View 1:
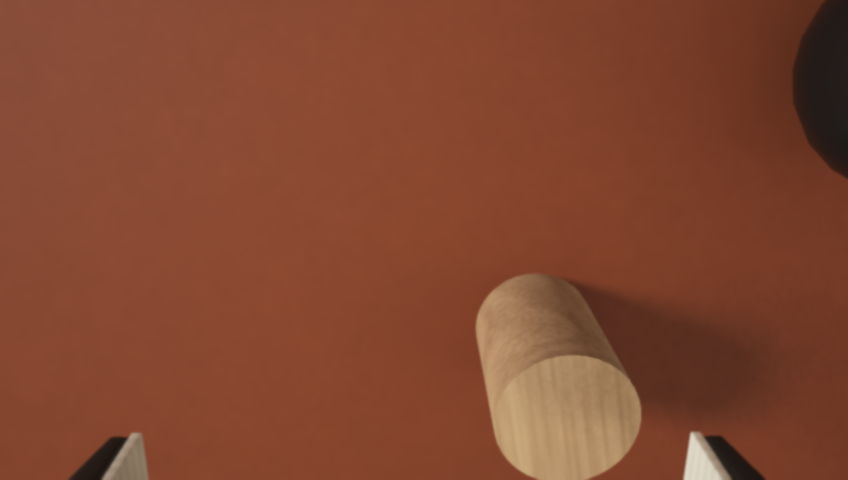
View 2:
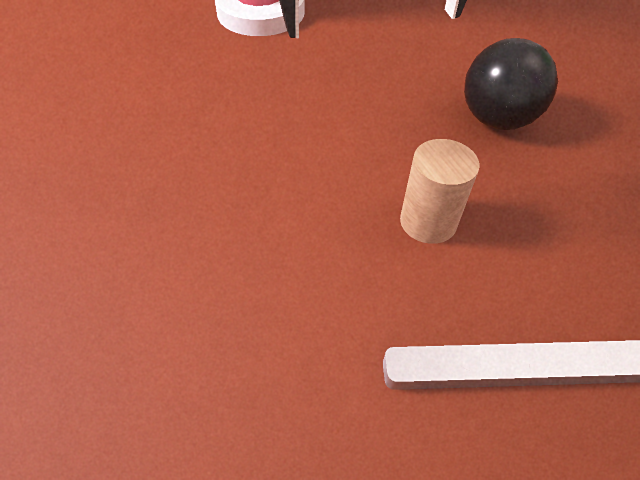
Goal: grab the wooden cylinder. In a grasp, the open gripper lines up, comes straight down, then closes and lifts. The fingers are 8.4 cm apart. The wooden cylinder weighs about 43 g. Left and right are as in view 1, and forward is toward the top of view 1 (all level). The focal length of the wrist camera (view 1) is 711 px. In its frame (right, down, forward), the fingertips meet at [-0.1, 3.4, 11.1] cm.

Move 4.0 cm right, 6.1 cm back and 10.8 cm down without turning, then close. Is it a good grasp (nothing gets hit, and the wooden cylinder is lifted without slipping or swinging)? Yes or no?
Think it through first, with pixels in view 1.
Open fingertips: [411, 414] and [666, 414]
Their height above the table: 2.1 cm
Way in: clear.
The fingers overlap it by 3.7 cm from their tips.
They meet a corner or a slope.
That's too steep for friction to hold.
Answer: No
